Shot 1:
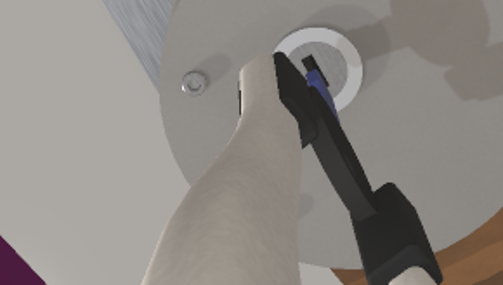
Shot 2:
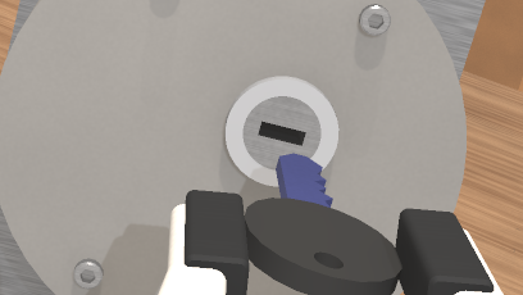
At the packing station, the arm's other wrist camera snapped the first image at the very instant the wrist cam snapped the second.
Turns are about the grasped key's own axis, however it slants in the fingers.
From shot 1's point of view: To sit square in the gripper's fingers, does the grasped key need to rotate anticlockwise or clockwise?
anticlockwise

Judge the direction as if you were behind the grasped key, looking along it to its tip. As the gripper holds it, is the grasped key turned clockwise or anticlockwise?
clockwise
